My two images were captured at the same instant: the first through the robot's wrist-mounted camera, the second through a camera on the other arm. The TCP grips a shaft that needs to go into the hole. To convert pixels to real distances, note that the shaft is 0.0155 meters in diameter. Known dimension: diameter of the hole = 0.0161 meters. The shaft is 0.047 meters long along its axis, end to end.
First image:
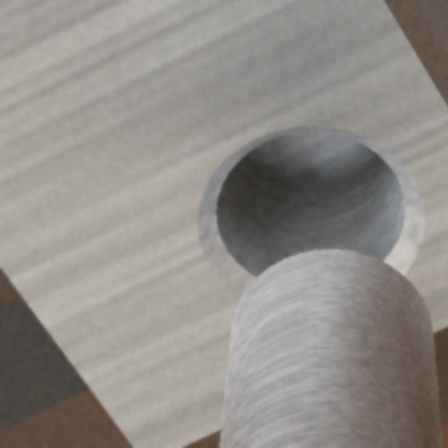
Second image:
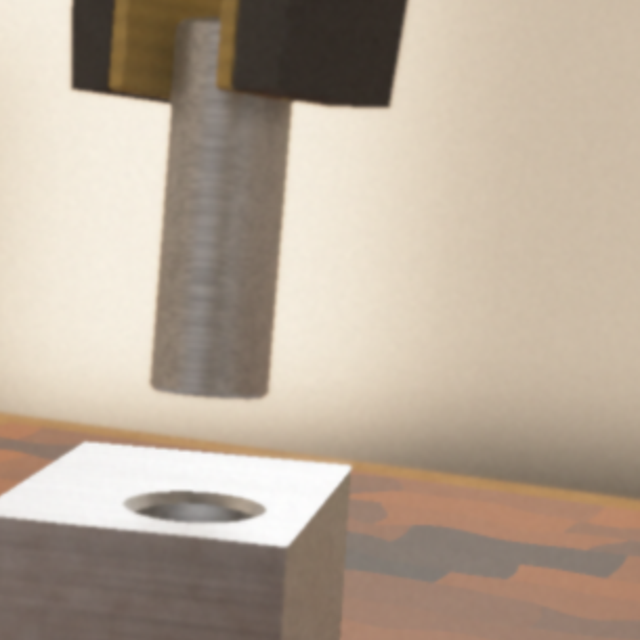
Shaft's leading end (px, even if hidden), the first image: (331, 334)
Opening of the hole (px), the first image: (311, 223)
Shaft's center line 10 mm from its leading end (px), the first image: (331, 410)
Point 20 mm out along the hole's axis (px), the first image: (319, 380)
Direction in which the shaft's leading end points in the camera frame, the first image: [0.02, -0.29, 0.96]
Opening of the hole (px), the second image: (194, 506)
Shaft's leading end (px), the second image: (208, 394)
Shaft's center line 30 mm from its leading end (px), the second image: (227, 161)
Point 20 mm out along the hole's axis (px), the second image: (201, 356)
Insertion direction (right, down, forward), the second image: [-0.03, 0.98, 0.21]
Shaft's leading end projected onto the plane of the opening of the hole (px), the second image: (203, 507)
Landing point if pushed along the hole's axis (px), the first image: (324, 219)
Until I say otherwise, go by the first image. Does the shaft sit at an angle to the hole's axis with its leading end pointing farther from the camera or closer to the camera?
Farther
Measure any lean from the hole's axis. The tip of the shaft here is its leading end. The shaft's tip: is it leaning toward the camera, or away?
away
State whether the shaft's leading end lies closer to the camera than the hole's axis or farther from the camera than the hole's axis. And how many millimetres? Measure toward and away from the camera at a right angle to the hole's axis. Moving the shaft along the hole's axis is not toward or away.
Closer, 0.3 mm
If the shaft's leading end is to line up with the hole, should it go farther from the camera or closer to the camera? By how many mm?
Farther, 0.3 mm
